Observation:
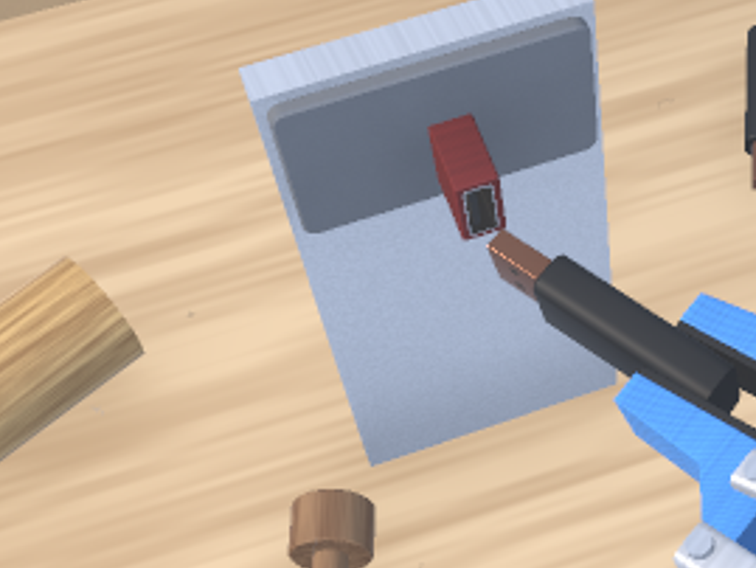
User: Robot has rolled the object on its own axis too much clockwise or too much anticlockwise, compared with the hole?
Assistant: anticlockwise
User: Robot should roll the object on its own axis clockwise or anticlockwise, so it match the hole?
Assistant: clockwise
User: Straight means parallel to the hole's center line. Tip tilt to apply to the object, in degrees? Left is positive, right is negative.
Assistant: -30°
